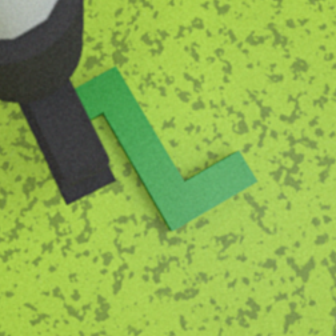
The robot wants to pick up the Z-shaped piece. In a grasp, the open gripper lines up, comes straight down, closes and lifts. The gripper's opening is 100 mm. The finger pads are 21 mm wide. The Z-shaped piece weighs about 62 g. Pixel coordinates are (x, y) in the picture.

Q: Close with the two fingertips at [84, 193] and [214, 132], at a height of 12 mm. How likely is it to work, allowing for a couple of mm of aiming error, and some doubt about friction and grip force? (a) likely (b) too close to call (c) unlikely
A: b
